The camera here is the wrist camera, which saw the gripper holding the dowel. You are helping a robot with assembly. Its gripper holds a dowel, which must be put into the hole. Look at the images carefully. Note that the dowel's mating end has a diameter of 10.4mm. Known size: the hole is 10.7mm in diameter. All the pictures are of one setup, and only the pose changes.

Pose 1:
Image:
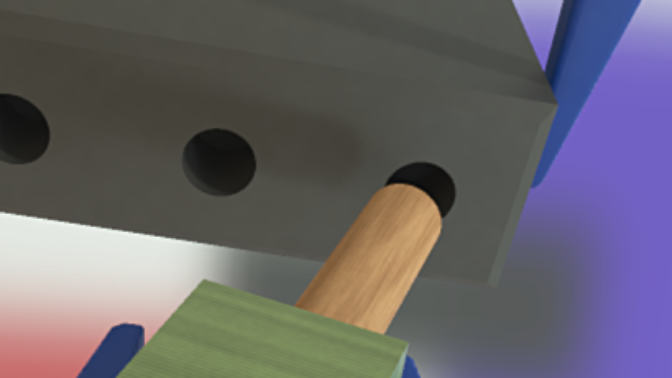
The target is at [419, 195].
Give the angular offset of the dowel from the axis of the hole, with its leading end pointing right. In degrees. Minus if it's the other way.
+19

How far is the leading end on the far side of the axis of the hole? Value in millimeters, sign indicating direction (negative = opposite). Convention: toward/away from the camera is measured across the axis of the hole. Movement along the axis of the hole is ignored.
-3.7

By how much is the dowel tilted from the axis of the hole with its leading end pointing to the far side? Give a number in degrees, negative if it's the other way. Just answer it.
+5
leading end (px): [403, 220]
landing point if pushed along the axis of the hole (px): [398, 175]
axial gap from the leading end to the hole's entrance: 13.0 mm

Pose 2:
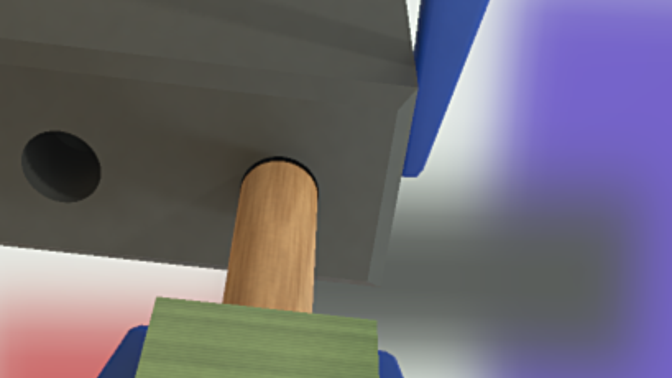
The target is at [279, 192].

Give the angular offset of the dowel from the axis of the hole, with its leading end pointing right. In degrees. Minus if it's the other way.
0

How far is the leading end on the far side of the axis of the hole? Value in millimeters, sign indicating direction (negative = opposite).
0.0

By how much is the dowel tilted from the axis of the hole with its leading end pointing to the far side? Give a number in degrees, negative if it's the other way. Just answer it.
0
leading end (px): [278, 196]
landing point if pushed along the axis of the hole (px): [279, 192]
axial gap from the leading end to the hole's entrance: 1.2 mm

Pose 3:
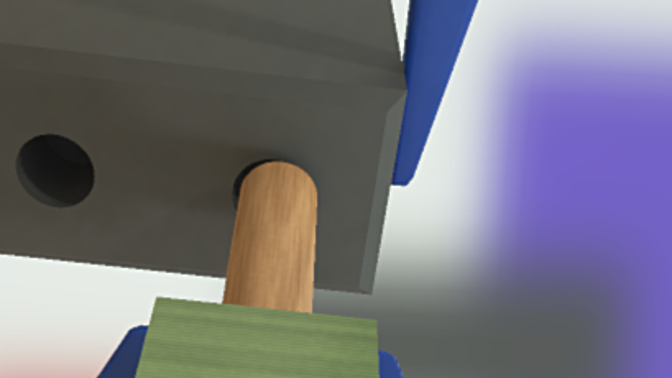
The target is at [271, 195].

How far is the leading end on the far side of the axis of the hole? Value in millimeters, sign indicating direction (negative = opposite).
-1.1

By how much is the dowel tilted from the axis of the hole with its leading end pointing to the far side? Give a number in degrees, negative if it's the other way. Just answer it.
-4
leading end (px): [278, 196]
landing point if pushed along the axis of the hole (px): [279, 189]
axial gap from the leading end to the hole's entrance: 2.3 mm

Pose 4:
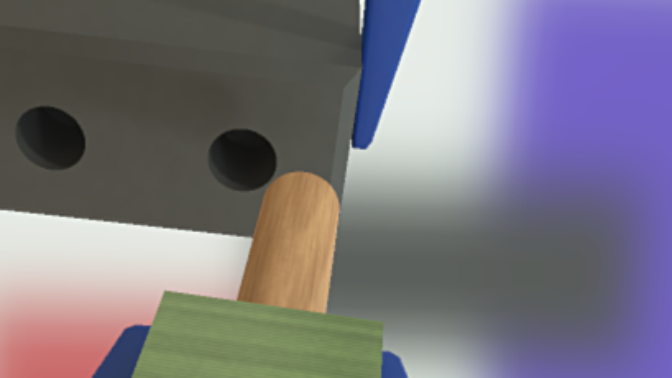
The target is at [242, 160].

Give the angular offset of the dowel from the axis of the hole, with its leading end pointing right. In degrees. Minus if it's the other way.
+4

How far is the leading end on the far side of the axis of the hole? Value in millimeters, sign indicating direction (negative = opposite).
-5.3

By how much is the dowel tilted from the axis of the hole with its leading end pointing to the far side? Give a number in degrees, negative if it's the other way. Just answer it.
+2
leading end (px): [301, 207]
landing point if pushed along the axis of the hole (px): [305, 137]
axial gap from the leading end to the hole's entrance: 20.7 mm

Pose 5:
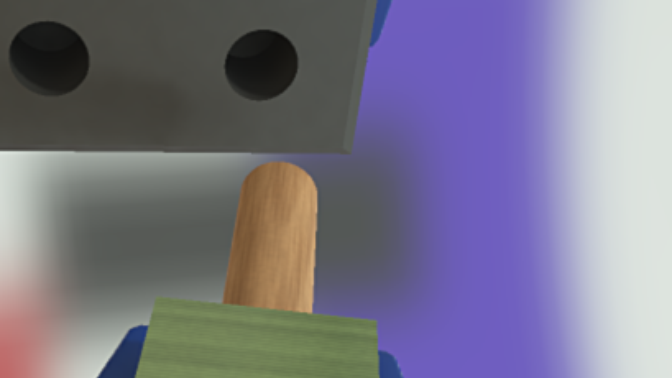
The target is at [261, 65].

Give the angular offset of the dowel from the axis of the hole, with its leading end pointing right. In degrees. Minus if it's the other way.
+12

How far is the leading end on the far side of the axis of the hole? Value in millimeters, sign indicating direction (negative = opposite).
+8.7

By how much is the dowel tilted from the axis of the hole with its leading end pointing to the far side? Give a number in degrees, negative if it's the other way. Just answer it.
+6
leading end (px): [278, 196]
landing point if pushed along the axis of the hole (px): [254, 128]
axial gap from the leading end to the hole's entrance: 19.6 mm

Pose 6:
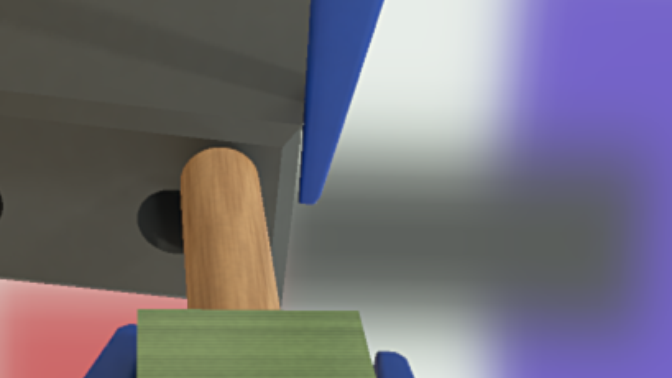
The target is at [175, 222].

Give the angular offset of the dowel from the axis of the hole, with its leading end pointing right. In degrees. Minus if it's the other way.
-9

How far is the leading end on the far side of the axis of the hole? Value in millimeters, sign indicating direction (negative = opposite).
-9.8
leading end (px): [219, 182]
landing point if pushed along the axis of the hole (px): [221, 170]
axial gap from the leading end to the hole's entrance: 3.0 mm

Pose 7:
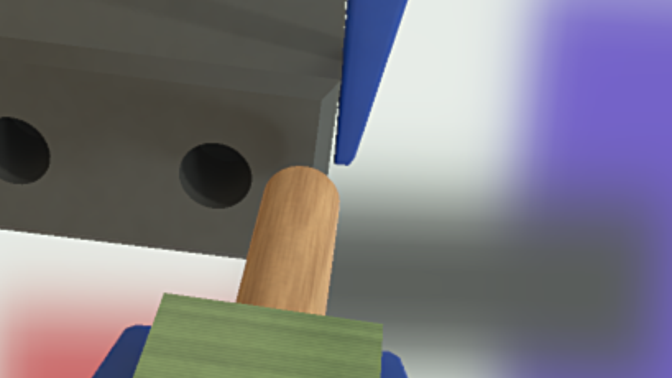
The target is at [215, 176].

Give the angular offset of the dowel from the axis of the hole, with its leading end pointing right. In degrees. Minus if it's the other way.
+2

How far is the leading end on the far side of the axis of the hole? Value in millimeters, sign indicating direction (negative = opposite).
-5.1

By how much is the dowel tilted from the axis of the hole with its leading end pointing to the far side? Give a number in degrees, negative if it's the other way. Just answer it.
0
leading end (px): [301, 201]
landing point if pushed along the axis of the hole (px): [305, 162]
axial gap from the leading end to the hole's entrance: 11.3 mm

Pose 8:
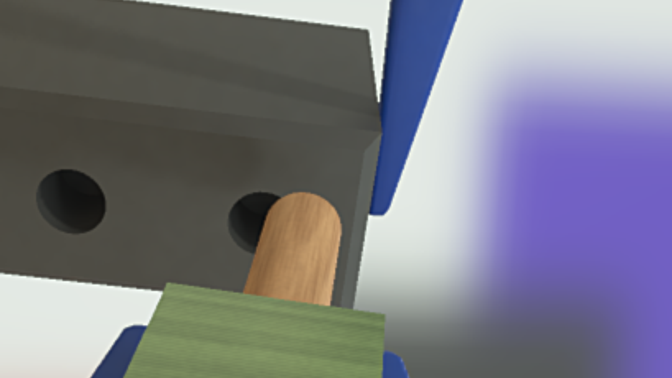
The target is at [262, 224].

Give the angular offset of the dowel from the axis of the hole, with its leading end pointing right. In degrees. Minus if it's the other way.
+4

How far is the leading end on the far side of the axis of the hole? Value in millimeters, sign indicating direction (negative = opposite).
-7.6

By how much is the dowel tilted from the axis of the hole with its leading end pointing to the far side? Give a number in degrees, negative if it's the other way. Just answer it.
+1
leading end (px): [303, 228]
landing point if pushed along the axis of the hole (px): [305, 181]
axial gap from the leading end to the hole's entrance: 16.4 mm
